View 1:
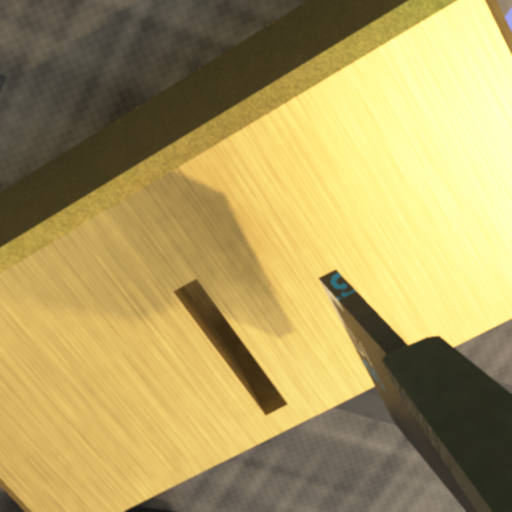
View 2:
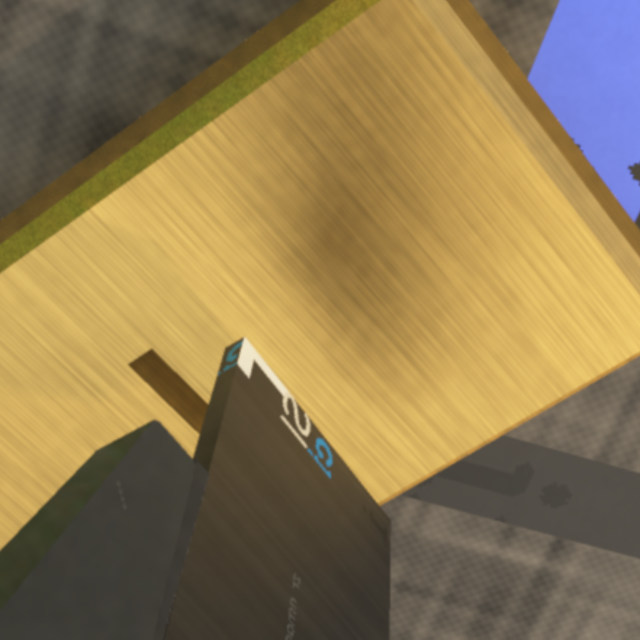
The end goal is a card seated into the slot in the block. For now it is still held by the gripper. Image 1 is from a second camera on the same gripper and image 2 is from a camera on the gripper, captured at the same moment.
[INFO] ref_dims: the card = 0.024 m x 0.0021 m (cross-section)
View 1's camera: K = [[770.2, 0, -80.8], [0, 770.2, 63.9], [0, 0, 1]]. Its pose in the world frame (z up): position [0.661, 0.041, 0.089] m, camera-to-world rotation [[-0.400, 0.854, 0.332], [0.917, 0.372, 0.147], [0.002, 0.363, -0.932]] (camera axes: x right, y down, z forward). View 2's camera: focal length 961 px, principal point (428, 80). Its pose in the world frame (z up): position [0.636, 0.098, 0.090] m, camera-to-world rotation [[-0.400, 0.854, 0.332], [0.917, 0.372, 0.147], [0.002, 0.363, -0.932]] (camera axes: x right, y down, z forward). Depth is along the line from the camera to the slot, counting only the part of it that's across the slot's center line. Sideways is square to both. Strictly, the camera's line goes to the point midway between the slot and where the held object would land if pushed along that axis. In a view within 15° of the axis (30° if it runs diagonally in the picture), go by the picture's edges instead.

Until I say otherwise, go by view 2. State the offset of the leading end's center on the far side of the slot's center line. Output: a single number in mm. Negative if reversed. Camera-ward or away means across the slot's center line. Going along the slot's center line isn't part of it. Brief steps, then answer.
View 2: leading end at (311, 435), slot at (222, 437)
View 1: leading end at (365, 348), slot at (232, 349)
Let g be the gap along the axis, d the offset away from view 2's camera, and s the offset to the right in view 2
s ≈ 8.4 mm
In view 2 it looks -1.9 mm out along the axis: 0.68 g + 0.73 d - 0.04 s = -1.9
In view 1 it looks 13.3 mm across the axis (right is positive): -0.69 d + 0.73 s = 13.3
Solving: g = 8.9 mm, d = -10.4 mm
=> -10.4

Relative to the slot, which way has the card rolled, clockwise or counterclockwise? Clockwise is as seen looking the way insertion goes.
Clockwise

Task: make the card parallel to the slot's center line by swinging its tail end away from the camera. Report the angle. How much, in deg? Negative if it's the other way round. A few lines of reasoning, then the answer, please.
If it were straight, the card would be seen about 42° from end-on
It's seen about 39° from end-on
Its tail end leans 42 - 39 = 3° towards the camera, so its leading end points away from the camera
=> +3

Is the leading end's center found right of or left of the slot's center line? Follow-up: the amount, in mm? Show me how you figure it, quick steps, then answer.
Leading end at (311, 435), slot at (222, 437)
Gap along the axis ≈ 9.0 mm
Pushed straight in, it lands at (321, 372)
Its miss has a component of 82.7 px right
Scale that way ≈ 9.8 px/mm
Offset = 82.7 / 9.8 = 8.4 mm
=> 8.4 mm right
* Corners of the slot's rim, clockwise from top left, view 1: (173, 291), (196, 278), (288, 404), (265, 415)
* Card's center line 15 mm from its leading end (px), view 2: (294, 564)
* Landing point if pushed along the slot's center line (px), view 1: (326, 297)
